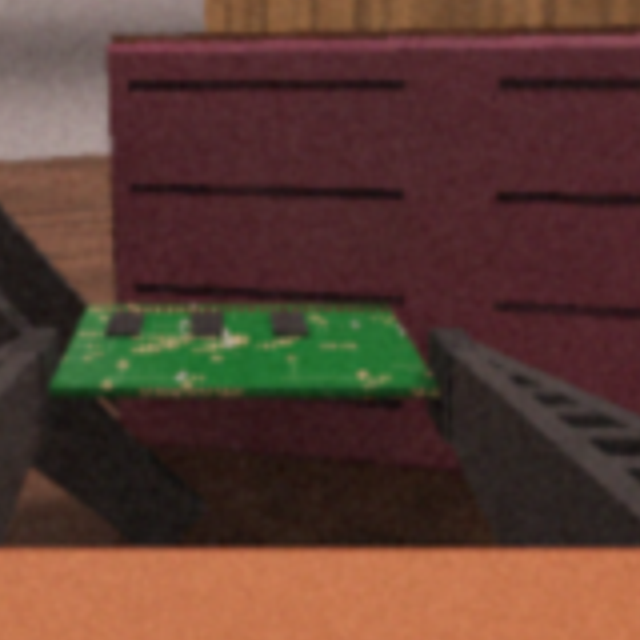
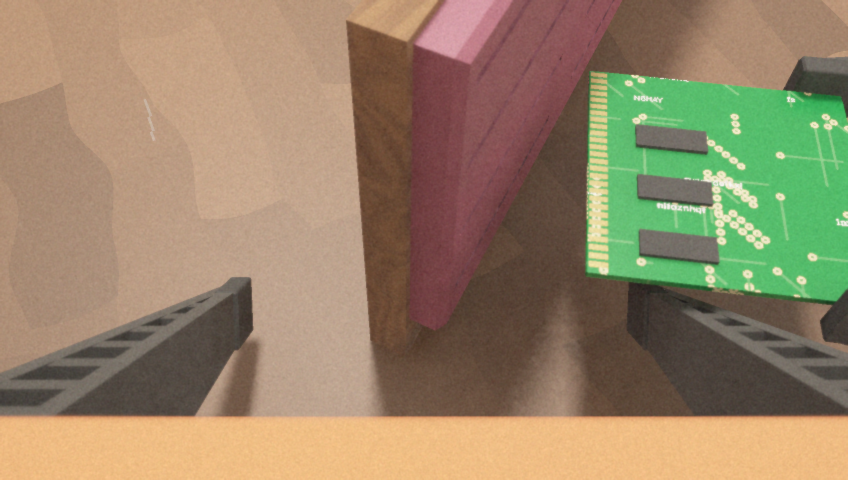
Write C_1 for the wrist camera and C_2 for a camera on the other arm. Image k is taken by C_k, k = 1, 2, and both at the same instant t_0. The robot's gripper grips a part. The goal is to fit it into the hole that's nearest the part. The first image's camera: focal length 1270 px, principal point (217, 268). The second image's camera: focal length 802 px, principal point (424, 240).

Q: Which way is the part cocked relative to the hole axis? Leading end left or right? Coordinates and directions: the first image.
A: Left

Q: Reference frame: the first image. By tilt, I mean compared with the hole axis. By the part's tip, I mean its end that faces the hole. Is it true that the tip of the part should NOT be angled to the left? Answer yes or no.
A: yes

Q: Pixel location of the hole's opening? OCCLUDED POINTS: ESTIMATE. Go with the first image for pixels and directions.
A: (263, 294)

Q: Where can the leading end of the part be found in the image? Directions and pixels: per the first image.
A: (237, 310)

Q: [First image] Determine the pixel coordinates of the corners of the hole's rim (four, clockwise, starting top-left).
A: (134, 282), (402, 296), (402, 307), (134, 292)

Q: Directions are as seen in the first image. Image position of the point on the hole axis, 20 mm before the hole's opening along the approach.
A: (231, 315)

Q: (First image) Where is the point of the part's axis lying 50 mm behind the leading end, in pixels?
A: (243, 381)

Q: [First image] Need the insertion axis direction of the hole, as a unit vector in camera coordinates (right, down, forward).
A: [0.33, -0.17, 0.93]

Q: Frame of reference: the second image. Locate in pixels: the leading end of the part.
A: (587, 164)

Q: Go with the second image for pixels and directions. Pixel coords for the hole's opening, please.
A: (515, 137)

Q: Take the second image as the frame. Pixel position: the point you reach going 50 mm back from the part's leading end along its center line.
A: (831, 190)

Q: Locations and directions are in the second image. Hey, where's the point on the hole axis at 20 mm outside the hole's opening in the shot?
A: (604, 171)

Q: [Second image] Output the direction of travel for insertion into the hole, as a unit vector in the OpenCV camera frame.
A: [-0.90, -0.38, 0.23]

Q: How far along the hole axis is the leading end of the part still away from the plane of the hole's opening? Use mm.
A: 16.3 mm

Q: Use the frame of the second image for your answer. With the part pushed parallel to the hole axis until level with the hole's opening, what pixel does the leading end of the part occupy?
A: (515, 137)

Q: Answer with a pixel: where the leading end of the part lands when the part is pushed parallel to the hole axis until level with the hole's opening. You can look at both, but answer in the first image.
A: (263, 294)
